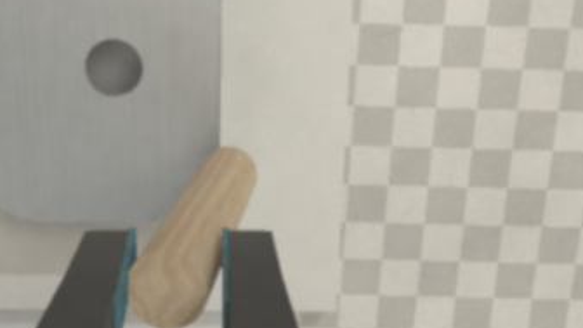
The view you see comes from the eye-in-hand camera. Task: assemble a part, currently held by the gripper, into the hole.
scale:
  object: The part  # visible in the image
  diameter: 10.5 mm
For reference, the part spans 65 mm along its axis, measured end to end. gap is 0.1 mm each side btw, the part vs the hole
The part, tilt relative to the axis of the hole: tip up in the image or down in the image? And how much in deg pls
3.8° down

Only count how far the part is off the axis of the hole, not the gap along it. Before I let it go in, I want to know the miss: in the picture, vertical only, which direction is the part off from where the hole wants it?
Down

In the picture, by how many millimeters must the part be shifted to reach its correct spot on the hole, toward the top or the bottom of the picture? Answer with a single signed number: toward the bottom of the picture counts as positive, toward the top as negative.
-17.8 mm

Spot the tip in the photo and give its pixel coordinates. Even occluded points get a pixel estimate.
(228, 174)

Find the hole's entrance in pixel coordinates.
(113, 68)

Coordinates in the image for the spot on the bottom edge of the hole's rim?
(114, 96)

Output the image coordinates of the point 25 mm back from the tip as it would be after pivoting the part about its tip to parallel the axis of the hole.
(229, 219)

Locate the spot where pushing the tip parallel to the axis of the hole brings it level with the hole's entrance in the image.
(228, 161)
